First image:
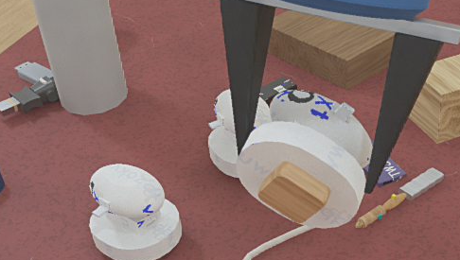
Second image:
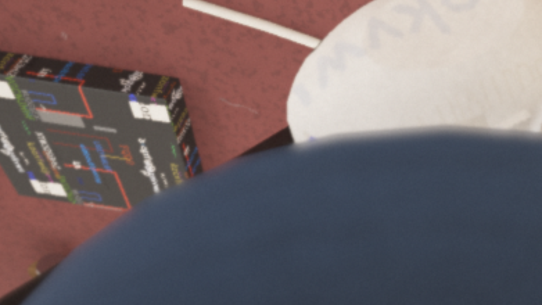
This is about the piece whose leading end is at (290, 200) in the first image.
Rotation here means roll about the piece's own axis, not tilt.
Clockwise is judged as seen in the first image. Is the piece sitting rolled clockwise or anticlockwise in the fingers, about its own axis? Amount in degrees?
clockwise, 30.7°
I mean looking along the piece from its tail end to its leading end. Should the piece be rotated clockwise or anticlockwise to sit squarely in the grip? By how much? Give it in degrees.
clockwise, 30.7°
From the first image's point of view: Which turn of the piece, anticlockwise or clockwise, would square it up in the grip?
anticlockwise
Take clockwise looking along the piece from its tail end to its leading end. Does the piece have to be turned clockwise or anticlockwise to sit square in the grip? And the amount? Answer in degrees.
clockwise, 30.7°
